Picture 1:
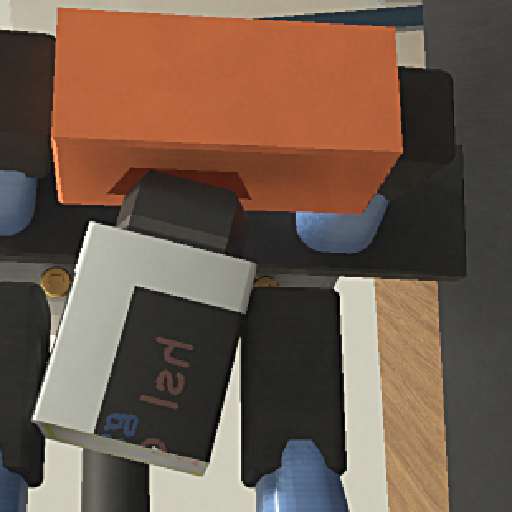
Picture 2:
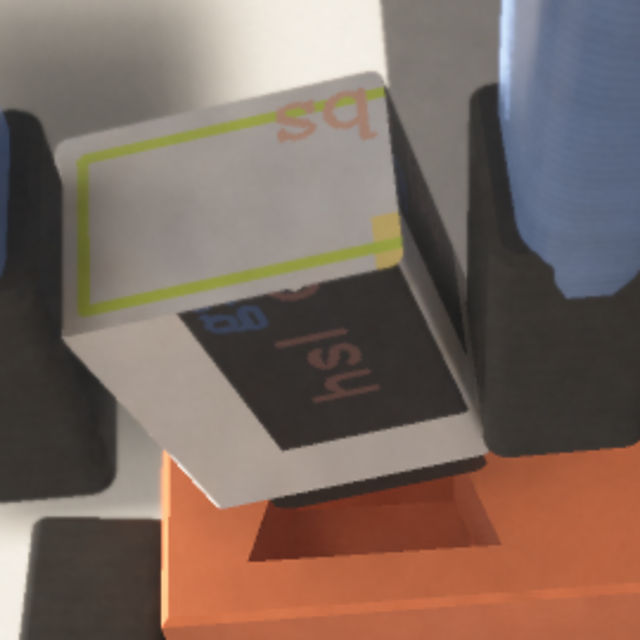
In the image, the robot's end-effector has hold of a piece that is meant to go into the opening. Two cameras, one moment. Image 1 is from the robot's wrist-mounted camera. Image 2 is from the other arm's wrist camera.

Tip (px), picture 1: (191, 189)
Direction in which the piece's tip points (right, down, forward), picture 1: [0.23, -0.92, 0.31]
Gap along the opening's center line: 2 mm
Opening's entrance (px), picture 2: (372, 501)
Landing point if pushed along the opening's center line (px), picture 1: (191, 174)
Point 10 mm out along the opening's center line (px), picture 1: (181, 265)
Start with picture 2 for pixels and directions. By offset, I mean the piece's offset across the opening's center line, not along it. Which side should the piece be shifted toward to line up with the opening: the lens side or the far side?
the lens side
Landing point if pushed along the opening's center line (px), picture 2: (383, 466)
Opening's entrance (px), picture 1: (181, 183)
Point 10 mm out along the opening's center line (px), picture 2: (366, 431)
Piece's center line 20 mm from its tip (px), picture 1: (146, 357)
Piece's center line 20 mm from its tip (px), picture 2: (287, 303)
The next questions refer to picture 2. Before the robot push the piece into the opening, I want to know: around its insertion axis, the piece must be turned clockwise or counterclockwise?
Clockwise
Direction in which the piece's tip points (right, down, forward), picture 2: [0.15, 0.41, 0.90]
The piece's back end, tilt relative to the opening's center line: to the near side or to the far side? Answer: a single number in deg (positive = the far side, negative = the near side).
-1
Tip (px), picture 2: (382, 454)
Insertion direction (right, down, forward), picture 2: [-0.09, 0.45, 0.89]
